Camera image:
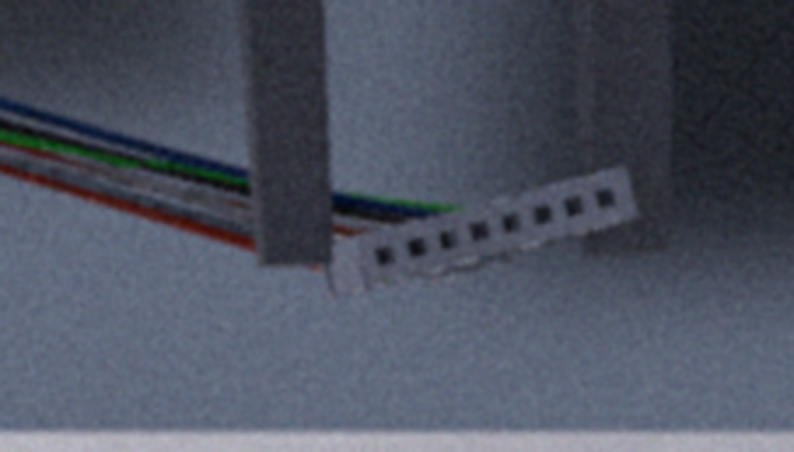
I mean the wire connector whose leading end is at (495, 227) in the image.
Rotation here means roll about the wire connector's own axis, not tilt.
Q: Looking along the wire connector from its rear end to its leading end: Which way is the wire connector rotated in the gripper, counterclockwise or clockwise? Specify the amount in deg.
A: clockwise, 12 degrees
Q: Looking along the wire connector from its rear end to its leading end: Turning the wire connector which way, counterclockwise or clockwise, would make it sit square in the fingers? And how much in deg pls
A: counterclockwise, 12 degrees
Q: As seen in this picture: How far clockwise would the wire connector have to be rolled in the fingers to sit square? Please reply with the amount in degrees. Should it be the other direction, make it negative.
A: 12
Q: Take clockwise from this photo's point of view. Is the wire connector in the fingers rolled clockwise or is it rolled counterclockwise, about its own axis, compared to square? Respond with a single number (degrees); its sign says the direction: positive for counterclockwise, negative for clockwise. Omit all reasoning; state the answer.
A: 12
